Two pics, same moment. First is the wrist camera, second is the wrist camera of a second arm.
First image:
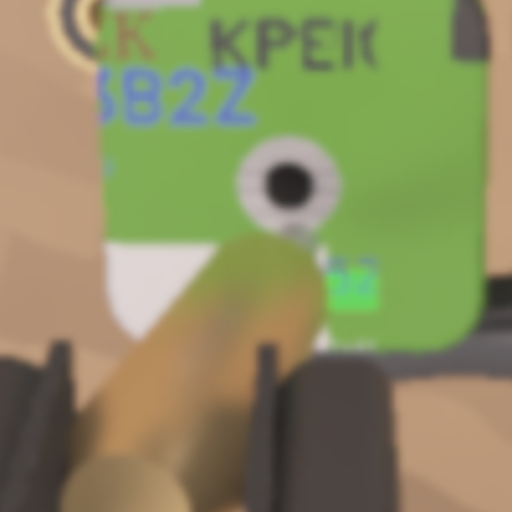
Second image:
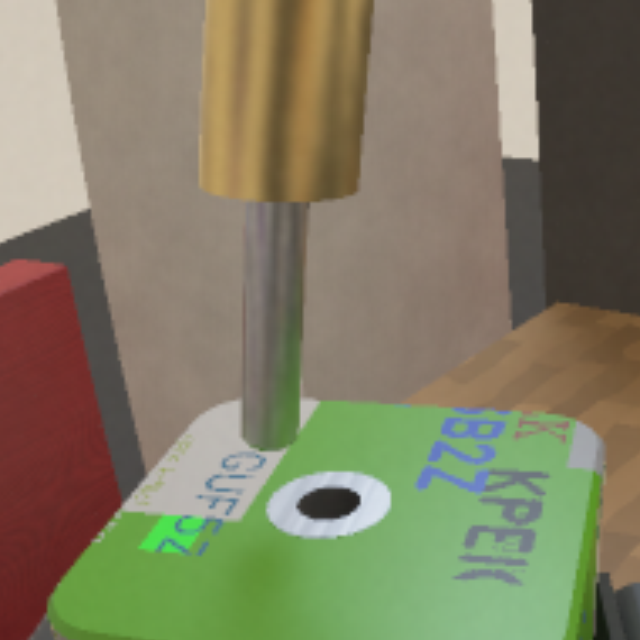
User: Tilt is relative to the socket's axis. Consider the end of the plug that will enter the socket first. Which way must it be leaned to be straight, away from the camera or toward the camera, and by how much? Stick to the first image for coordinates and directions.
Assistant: Toward the camera, 6°
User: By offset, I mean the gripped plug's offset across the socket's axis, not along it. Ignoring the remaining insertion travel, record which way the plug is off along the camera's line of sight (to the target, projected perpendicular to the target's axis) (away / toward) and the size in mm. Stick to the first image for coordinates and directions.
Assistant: Away, 3.2 mm
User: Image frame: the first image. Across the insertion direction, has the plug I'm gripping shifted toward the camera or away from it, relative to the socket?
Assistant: It has shifted away from the camera.
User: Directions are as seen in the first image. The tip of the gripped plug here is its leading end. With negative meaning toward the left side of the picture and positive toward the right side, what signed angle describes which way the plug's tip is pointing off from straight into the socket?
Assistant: +6°
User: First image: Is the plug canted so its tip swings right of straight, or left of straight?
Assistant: Right
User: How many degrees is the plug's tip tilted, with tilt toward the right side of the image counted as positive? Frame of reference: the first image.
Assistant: 6°
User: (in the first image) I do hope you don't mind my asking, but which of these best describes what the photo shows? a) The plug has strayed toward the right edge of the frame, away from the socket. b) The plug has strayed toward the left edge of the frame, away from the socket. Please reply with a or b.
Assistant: a
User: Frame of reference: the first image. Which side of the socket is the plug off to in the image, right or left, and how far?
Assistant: Right, 1.8 mm
